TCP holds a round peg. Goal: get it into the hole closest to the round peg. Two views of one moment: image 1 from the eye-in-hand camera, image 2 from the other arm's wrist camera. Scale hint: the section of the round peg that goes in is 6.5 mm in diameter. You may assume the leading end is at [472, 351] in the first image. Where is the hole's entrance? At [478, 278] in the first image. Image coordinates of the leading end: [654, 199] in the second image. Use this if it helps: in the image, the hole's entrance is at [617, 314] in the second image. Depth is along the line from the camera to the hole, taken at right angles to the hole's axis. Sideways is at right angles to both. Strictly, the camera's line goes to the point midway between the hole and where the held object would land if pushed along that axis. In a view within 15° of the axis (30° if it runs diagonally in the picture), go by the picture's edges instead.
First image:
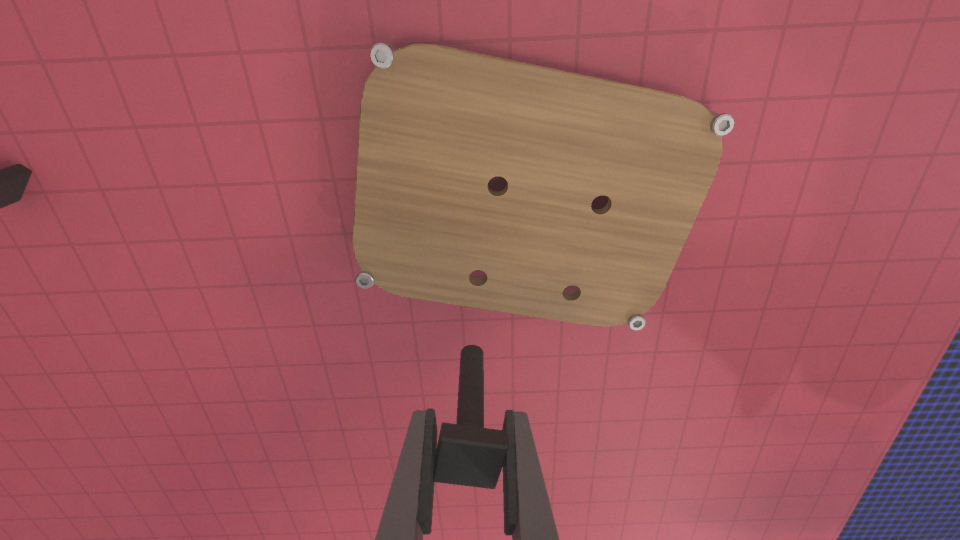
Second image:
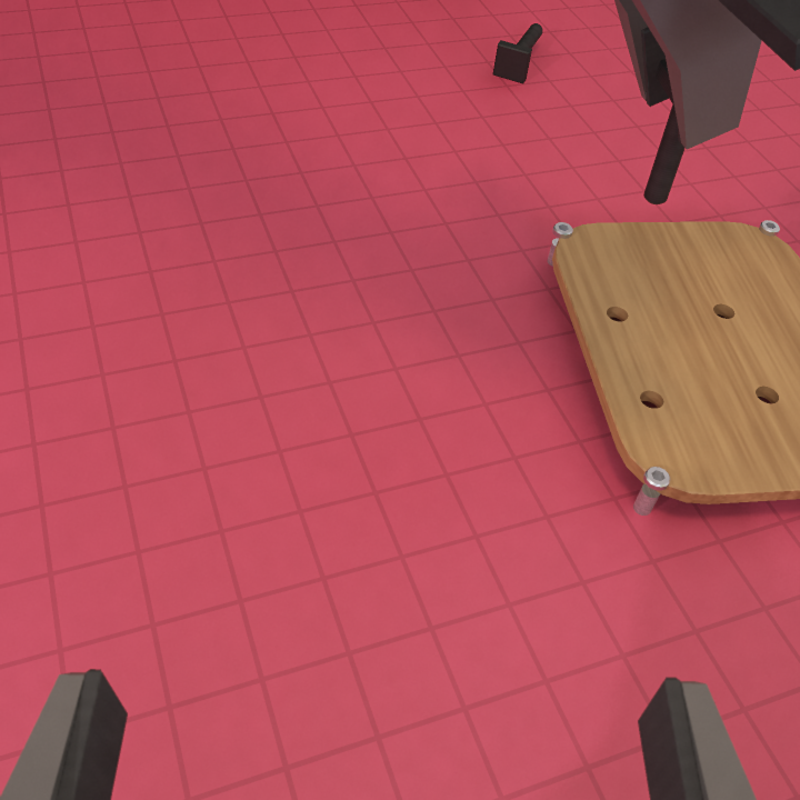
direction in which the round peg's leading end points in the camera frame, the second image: [-0.07, 0.66, 0.75]
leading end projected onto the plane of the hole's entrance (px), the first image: [473, 277]
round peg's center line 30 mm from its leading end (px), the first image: [469, 437]
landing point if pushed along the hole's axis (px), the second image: [615, 310]
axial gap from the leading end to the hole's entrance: 42 mm
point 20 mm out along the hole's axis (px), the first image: [478, 308]
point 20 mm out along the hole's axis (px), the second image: [635, 264]
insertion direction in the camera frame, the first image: [0.00, -0.49, 0.87]
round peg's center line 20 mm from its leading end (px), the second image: [675, 135]

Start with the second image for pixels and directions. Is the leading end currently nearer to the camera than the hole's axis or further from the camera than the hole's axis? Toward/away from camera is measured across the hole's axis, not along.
further
